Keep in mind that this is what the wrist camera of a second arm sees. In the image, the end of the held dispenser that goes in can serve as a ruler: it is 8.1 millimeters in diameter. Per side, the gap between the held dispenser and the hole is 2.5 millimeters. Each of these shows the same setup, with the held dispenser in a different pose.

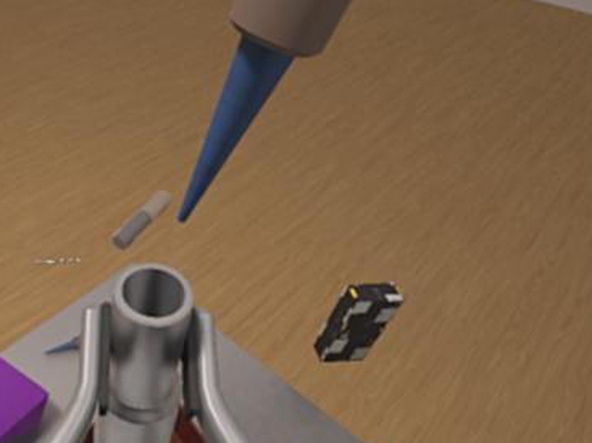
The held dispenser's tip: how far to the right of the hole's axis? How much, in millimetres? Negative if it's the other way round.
2.9
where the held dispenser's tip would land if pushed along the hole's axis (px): [166, 300]

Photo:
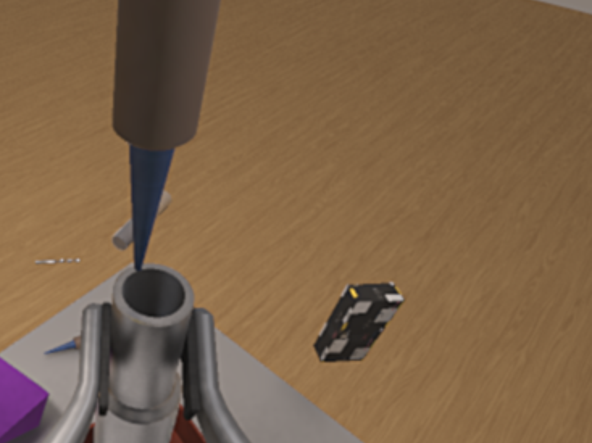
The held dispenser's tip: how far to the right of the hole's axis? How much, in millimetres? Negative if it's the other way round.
-3.8
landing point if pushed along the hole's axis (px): [135, 285]

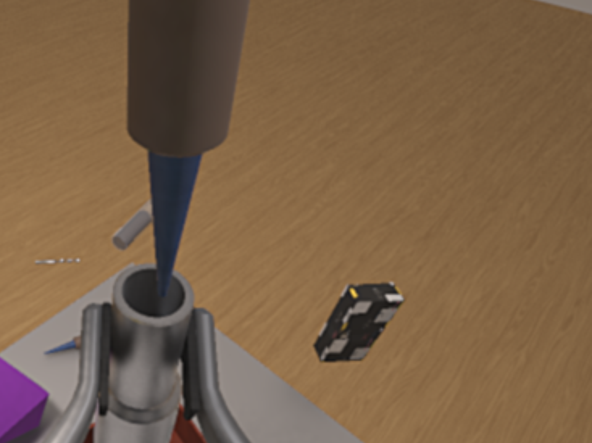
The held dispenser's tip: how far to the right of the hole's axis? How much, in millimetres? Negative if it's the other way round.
1.7
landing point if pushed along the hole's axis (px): [155, 333]

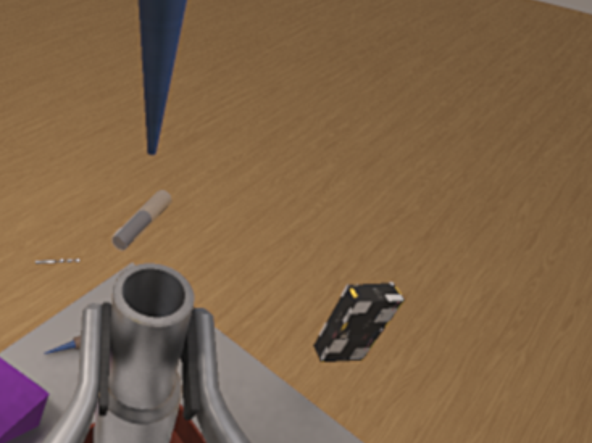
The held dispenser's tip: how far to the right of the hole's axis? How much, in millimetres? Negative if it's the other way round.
-3.8
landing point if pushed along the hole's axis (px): [138, 268]

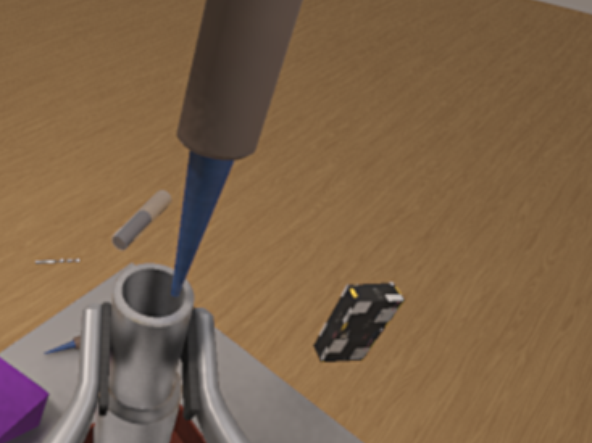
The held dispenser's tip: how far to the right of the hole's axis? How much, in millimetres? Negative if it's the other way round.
4.3
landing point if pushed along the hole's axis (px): [173, 299]

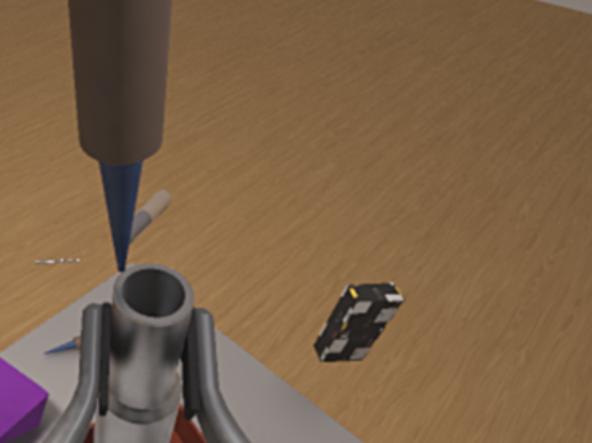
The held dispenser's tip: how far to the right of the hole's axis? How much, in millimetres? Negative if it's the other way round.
-7.0
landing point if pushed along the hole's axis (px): [120, 280]

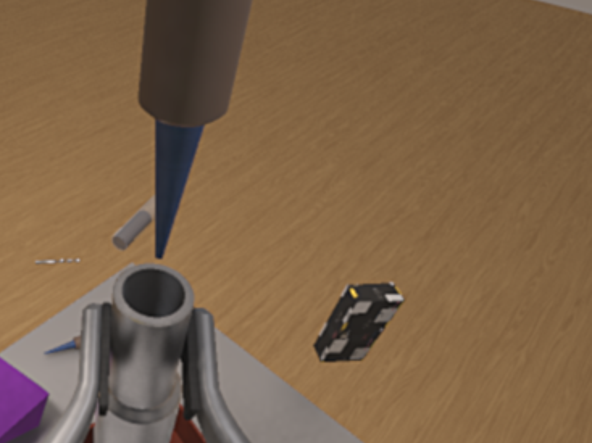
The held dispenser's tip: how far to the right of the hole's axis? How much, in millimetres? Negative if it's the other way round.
0.0
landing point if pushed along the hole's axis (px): [153, 292]

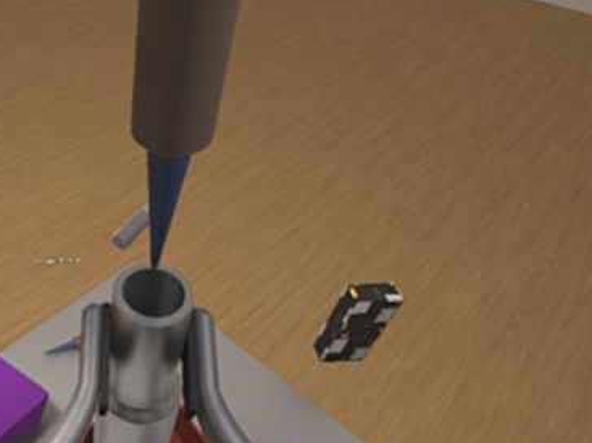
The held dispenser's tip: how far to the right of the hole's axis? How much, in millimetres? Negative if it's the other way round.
-0.6
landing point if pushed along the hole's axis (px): [152, 277]
